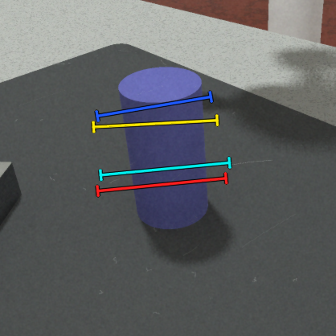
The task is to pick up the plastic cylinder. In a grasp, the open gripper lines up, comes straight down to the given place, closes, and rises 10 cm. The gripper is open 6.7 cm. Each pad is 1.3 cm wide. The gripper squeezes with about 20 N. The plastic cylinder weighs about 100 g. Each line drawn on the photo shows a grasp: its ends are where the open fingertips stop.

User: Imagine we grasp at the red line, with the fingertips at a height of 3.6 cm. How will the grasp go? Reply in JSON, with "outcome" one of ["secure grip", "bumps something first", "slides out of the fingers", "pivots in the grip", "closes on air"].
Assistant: {"outcome": "slides out of the fingers"}
